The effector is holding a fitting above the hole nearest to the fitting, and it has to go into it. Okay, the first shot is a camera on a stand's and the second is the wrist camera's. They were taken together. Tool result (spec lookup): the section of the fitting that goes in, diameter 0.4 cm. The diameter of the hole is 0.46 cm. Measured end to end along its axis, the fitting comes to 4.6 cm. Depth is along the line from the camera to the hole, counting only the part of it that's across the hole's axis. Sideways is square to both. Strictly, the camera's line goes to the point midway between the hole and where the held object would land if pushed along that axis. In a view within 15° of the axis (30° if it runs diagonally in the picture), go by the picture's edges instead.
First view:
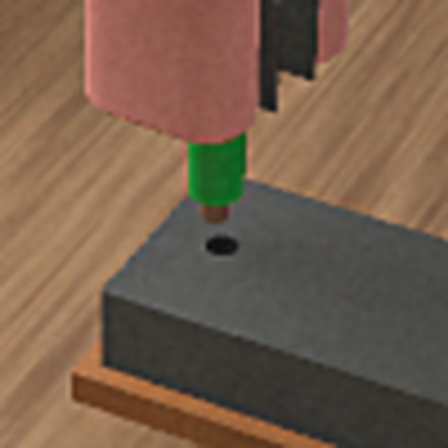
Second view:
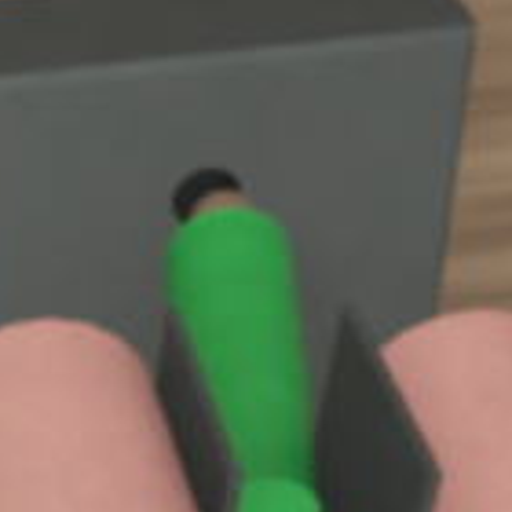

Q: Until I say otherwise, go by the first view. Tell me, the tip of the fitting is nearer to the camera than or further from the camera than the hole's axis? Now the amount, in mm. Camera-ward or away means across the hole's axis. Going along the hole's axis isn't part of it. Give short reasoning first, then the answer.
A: The first view: tip at (215, 213), hole at (222, 245)
The second view: tip at (223, 216), hole at (206, 199)
Let g be the gap along the axis, d the offset away from the first view's camera, and s the offset to the right in the first view
s ≈ -1.0 mm
In the first view it looks 4.2 mm out along the axis: 0.81 g + 0.59 d = 4.2
In the second view it looks 0.6 mm across the axis (right is positive): 0.99 d + 0.11 s = 0.6
Solving: g = 4.7 mm, d = 0.7 mm
=> 0.7 mm further
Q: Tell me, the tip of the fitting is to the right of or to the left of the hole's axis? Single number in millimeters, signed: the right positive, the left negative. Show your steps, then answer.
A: Tip at (215, 213), hole at (222, 245)
Gap along the axis ≈ 4.7 mm
Pushed straight in, it lands at (214, 242)
Its miss has a component of 7.9 px to the left
Scale that way ≈ 7.51 px/mm
Offset = 7.9 / 7.51 = 1.1 mm
=> -1.1
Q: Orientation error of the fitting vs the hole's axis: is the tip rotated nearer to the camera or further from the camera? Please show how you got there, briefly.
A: If it were straight, the fitting would be seen about 54° from end-on
It's seen about 46° from end-on
Its tail end leans 54 - 46 = 8° nearer to the camera, so its tip points further from the camera
=> further
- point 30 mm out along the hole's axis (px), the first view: (227, 54)
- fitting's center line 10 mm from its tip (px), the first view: (216, 157)
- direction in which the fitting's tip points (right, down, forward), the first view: [-0.01, 0.75, 0.67]
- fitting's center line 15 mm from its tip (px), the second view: (236, 357)
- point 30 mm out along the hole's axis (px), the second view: (303, 462)
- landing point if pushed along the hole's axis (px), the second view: (210, 182)
